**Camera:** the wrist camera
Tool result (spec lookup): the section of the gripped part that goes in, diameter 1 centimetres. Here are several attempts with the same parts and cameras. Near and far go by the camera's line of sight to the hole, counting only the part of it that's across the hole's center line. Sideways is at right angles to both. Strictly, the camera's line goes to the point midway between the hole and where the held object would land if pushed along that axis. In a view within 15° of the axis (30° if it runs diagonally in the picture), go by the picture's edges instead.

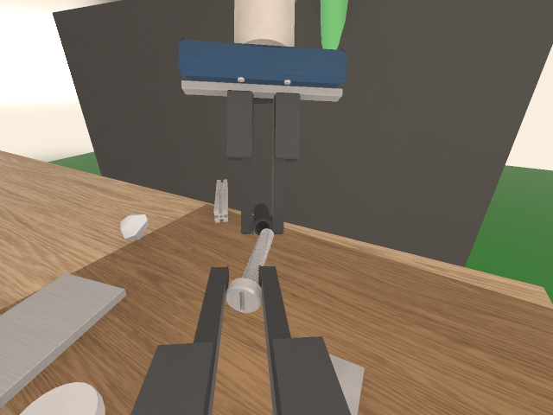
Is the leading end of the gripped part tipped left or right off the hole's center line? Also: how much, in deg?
right, 16°
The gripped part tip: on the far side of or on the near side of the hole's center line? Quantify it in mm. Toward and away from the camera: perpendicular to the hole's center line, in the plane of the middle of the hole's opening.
far side, 2.5 mm
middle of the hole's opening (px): (262, 227)
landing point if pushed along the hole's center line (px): (266, 230)

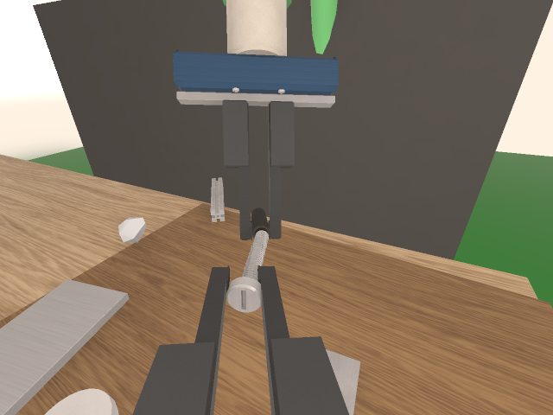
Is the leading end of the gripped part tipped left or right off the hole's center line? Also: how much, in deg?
right, 13°
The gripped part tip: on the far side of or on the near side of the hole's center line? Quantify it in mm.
near side, 3.6 mm
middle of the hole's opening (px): (261, 234)
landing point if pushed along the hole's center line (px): (261, 229)

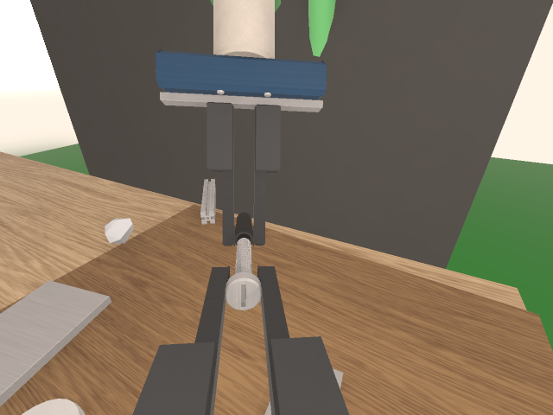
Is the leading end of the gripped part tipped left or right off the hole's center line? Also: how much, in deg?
0°
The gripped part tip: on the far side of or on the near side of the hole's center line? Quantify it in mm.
0.0 mm
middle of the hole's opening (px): (243, 240)
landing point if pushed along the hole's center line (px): (243, 240)

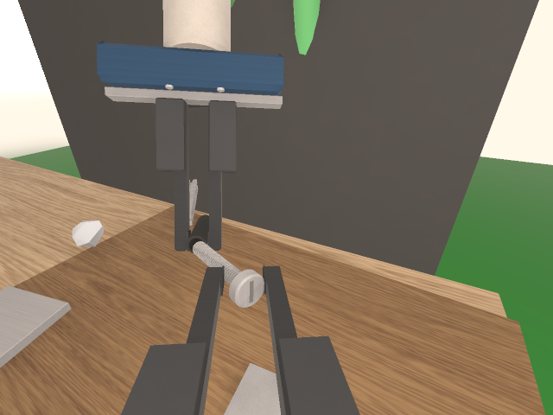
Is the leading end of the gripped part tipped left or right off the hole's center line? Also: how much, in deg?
left, 32°
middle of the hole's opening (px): (196, 245)
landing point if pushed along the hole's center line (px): (200, 245)

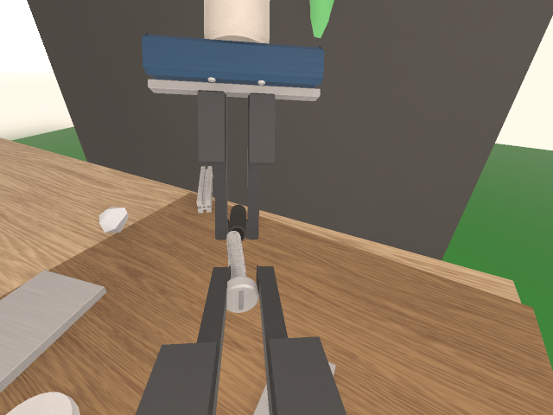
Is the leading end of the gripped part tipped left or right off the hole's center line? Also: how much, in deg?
left, 6°
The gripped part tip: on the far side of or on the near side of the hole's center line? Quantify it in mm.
near side, 0.8 mm
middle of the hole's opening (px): (236, 234)
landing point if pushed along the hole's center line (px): (233, 233)

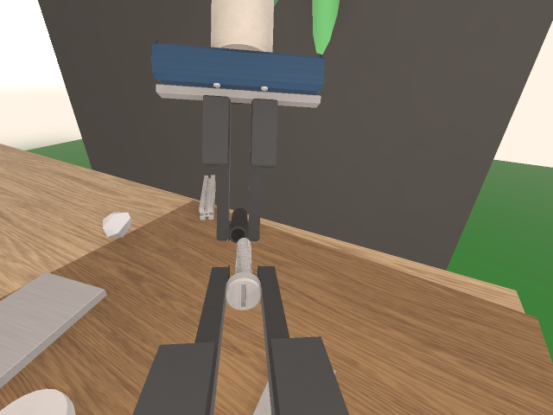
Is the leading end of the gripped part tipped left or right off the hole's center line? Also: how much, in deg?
left, 1°
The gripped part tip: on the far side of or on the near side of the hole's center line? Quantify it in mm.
far side, 3.7 mm
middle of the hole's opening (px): (237, 235)
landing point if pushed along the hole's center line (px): (244, 240)

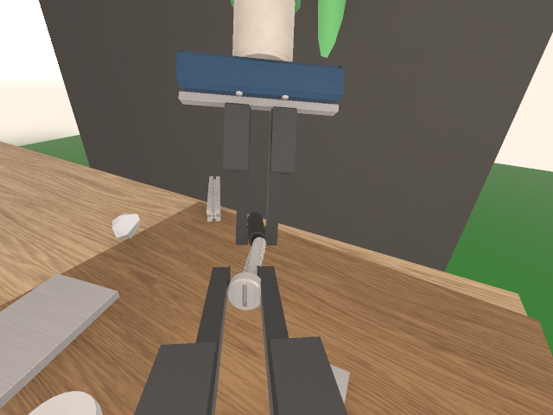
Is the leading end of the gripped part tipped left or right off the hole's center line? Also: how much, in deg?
right, 10°
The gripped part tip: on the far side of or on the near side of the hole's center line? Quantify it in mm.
near side, 1.4 mm
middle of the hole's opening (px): (257, 240)
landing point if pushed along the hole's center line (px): (259, 238)
